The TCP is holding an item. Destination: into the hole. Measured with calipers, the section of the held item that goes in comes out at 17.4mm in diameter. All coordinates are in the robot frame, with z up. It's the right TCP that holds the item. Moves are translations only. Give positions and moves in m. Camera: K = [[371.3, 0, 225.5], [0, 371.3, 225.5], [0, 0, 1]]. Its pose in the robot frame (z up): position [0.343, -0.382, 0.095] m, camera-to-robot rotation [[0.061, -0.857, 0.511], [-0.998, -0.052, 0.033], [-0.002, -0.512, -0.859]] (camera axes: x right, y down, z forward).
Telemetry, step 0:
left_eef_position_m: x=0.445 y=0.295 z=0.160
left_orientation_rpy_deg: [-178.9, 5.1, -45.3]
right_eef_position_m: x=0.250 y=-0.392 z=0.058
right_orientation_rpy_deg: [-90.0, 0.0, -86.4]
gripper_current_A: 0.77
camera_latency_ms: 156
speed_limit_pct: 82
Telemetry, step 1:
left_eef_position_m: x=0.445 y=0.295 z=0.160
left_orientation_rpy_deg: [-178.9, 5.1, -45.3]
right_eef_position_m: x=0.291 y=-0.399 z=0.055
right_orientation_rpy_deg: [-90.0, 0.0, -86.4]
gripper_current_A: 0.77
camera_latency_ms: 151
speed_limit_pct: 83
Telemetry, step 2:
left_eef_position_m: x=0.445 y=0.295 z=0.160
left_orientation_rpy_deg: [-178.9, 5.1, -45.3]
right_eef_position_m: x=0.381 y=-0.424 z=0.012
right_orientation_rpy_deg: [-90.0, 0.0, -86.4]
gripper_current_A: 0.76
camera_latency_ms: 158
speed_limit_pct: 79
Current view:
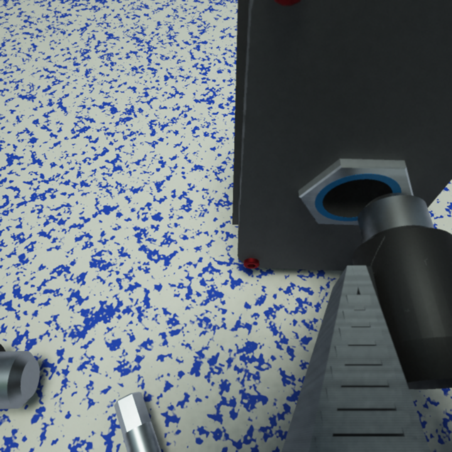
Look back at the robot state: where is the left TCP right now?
x=0.445 y=0.295 z=0.160
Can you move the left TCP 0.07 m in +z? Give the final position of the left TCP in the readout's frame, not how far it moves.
x=0.445 y=0.295 z=0.230
